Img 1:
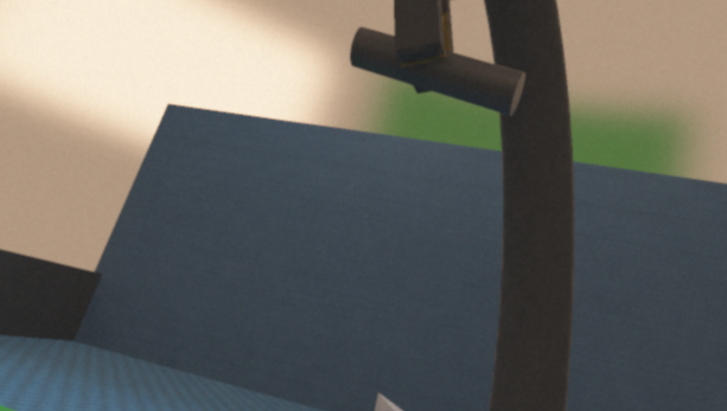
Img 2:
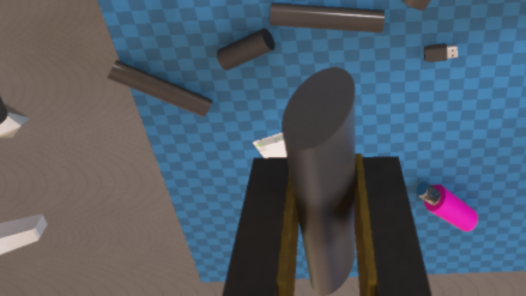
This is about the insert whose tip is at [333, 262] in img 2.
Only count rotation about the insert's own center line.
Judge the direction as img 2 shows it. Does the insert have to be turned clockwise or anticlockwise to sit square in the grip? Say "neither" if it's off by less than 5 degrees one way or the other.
anticlockwise

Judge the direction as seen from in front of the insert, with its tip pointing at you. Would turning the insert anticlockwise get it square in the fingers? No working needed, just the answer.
no

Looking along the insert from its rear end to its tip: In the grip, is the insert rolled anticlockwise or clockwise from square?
clockwise

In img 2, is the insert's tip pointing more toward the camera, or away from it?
away

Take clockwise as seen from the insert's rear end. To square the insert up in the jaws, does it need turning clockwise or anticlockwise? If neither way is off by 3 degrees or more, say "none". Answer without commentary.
anticlockwise
